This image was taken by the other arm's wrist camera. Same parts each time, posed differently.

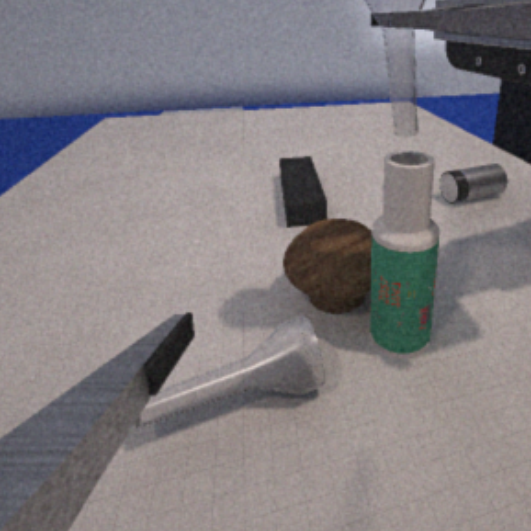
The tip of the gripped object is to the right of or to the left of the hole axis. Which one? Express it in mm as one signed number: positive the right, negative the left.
-2

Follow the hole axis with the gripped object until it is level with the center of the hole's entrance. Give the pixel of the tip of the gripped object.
[405, 156]

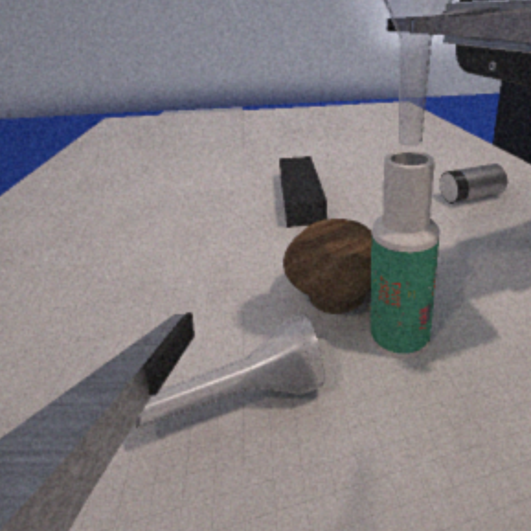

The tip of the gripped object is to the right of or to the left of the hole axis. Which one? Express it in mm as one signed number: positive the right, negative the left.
0

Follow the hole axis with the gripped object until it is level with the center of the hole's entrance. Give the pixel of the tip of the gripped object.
[409, 158]

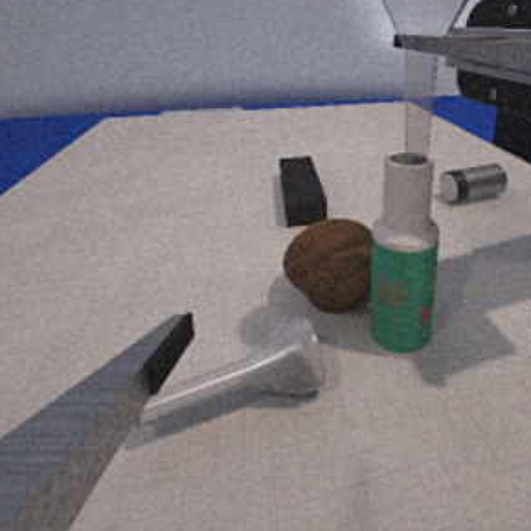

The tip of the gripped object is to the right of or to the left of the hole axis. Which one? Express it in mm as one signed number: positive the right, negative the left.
4

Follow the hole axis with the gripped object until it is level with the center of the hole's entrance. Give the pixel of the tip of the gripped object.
[416, 158]

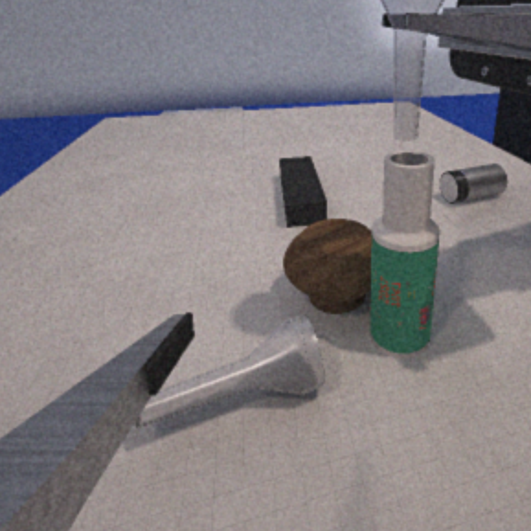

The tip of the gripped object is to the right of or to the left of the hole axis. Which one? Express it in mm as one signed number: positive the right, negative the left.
-2

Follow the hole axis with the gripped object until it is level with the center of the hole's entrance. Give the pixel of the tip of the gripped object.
[404, 158]

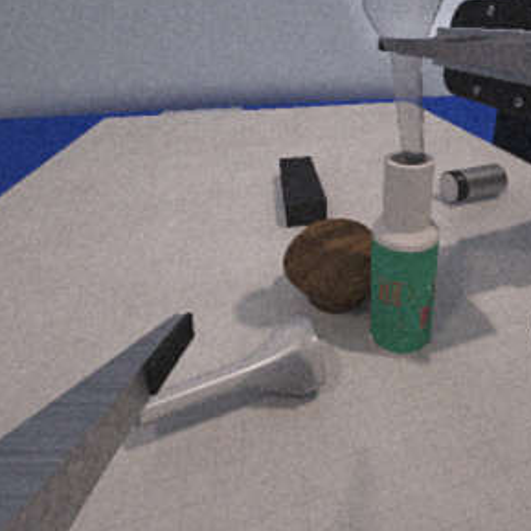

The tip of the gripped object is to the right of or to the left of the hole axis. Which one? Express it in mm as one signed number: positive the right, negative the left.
2

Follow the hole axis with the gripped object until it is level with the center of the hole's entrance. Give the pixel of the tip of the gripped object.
[412, 154]
